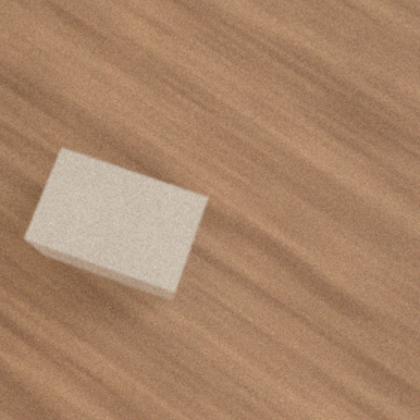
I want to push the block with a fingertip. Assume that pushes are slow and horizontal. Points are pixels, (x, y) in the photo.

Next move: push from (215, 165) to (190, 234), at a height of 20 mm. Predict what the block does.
It slides, and turns clockwise by about 25° (seen from above).
